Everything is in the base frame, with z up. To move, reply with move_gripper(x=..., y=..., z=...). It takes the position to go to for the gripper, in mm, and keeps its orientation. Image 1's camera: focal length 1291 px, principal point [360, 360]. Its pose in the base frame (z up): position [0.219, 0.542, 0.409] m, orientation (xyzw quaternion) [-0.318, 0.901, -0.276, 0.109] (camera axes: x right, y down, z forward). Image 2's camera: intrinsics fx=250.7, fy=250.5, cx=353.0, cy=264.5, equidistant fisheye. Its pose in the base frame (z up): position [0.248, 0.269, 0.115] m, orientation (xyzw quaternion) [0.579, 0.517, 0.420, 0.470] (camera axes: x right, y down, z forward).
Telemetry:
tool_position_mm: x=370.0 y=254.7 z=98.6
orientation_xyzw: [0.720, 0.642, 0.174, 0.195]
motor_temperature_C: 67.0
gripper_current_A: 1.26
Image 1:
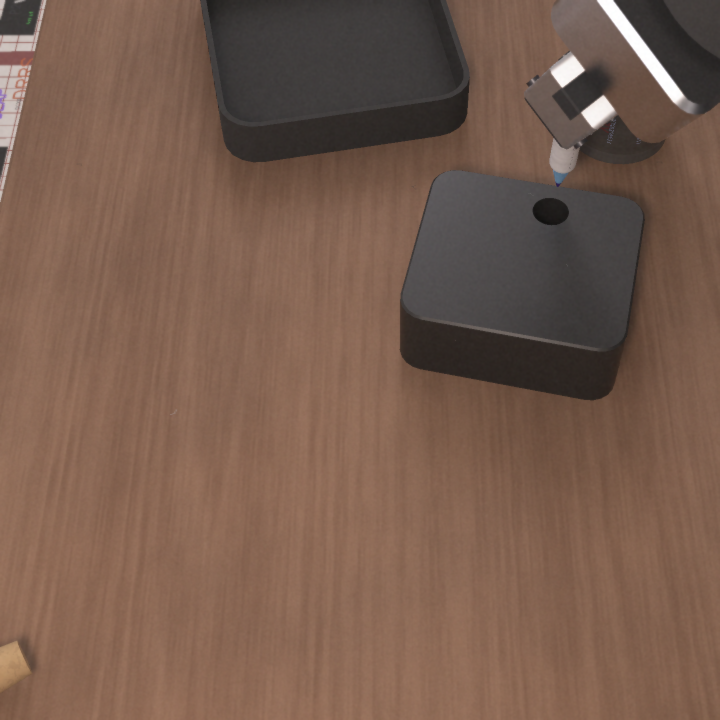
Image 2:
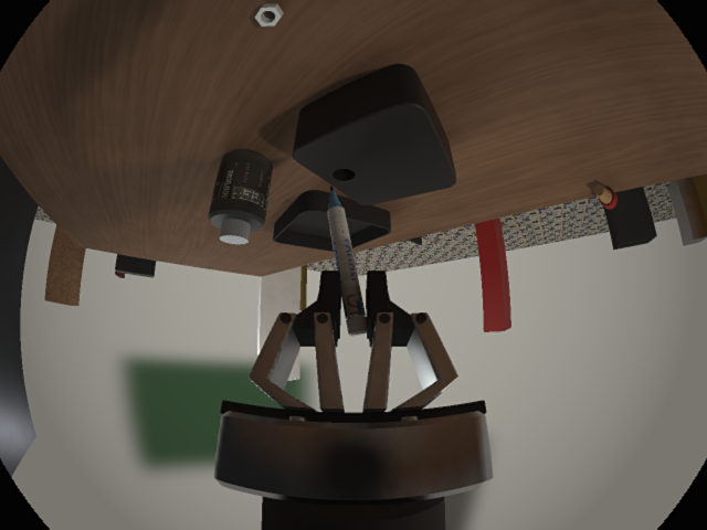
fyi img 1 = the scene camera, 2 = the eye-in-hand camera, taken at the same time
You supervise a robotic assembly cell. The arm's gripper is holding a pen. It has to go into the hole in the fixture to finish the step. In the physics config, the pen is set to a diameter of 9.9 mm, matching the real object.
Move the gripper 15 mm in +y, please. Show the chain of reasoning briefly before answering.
Now at x=370.0 y=254.7 z=98.6
Move by x=0.0 y=15.0 z=0.0
x: 370.0 + 0.0 = 370.0
y: 254.7 + 15.0 = 269.7
z: 98.6 + 0.0 = 98.6
=> move_gripper(x=370.0, y=269.7, z=98.6)
